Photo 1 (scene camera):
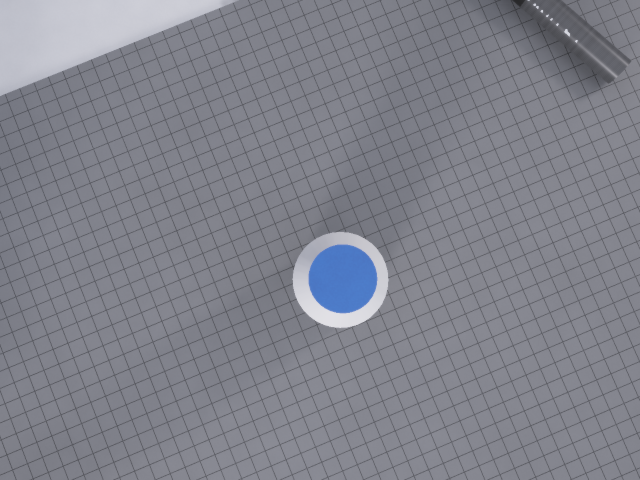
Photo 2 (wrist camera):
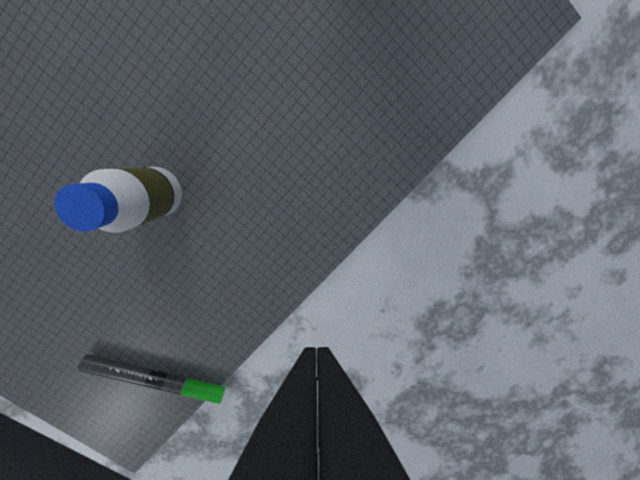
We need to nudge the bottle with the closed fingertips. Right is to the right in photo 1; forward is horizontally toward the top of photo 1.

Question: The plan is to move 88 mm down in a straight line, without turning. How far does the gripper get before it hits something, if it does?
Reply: All the way
